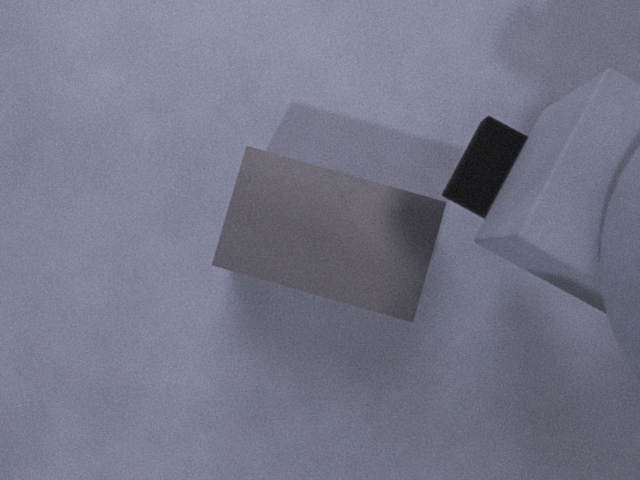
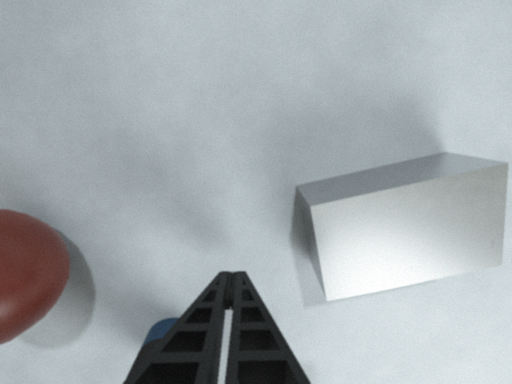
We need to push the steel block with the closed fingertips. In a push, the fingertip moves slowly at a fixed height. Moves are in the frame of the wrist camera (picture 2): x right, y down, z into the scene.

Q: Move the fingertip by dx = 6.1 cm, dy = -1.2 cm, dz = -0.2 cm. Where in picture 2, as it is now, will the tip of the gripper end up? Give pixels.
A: (349, 254)

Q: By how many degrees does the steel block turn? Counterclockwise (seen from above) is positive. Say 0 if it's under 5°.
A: 14
